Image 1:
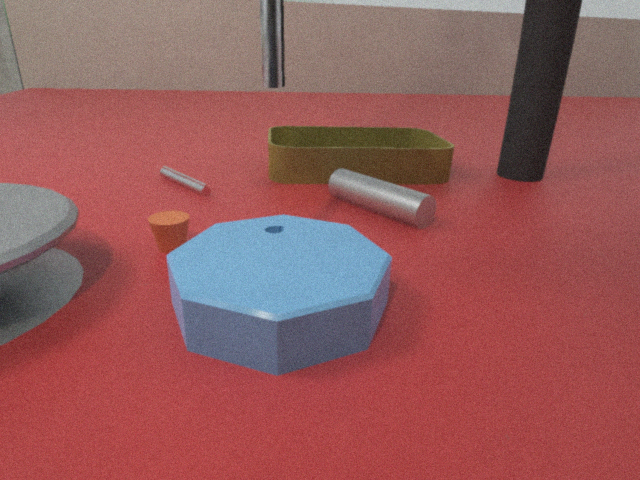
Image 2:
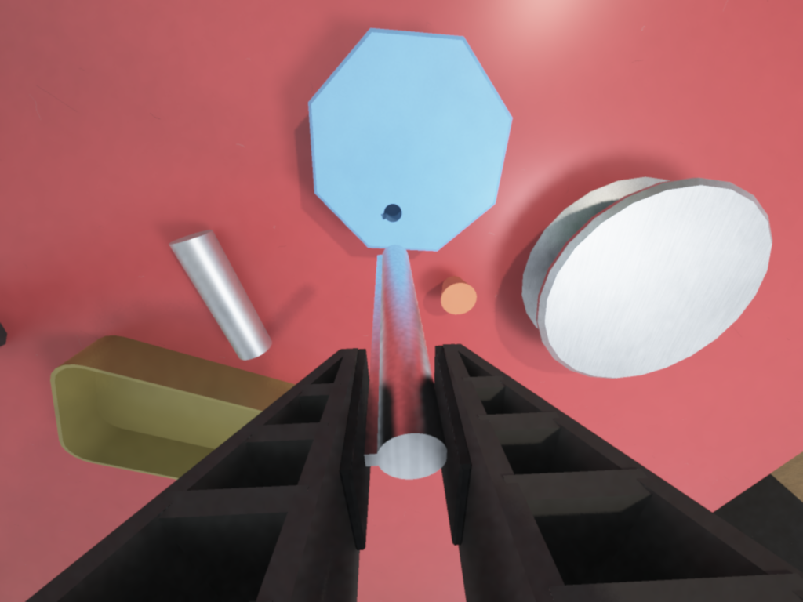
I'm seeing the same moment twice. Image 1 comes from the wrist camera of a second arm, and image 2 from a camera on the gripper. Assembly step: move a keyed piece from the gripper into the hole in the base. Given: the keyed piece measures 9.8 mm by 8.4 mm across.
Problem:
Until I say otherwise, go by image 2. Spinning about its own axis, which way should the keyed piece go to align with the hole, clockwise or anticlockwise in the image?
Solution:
It should go anticlockwise.
